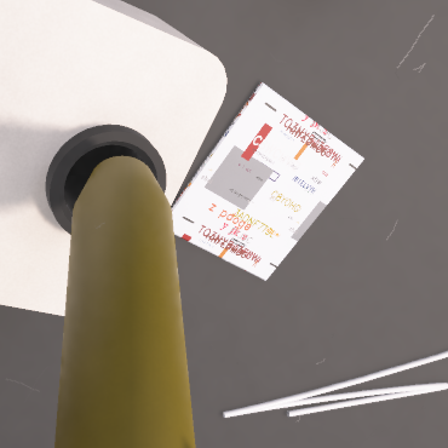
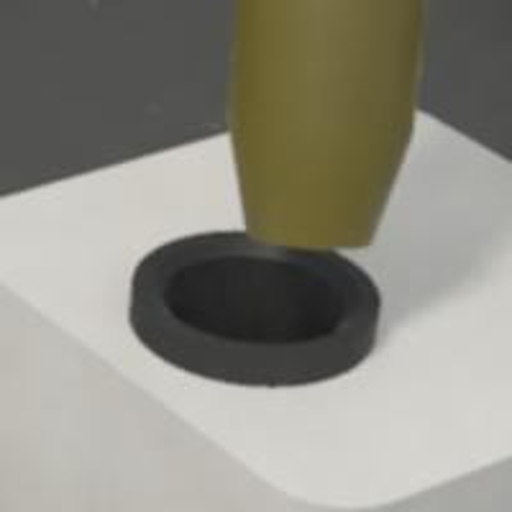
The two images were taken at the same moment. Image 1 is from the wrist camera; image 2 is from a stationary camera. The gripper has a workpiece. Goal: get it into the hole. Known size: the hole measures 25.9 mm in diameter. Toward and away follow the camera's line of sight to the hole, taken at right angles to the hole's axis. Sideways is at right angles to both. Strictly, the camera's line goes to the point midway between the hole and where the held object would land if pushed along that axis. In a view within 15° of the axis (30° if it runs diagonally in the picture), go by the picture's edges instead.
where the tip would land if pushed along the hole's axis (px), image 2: [299, 305]
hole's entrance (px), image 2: [256, 290]
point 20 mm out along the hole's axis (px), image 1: [131, 223]
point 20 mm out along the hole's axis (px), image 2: [271, 161]
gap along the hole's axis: 11 mm
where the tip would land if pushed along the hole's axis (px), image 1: [110, 167]
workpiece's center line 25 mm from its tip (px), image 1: [122, 243]
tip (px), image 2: [308, 238]
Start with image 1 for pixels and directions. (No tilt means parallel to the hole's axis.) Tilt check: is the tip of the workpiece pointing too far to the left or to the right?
right
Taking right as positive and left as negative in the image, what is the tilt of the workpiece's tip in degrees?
19.2°
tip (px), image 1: [121, 183]
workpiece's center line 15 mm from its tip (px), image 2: [319, 127]
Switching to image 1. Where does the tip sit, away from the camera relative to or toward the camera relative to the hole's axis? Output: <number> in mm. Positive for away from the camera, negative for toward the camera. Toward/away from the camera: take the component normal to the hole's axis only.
-6
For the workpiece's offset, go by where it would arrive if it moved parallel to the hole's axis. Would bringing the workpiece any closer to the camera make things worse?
Yes
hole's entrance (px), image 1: [109, 190]
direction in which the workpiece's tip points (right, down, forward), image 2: [-0.06, 0.95, 0.30]
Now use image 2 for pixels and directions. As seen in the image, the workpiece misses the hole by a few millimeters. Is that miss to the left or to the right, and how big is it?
To the right, 6 mm
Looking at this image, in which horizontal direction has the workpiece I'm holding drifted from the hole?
To the right.
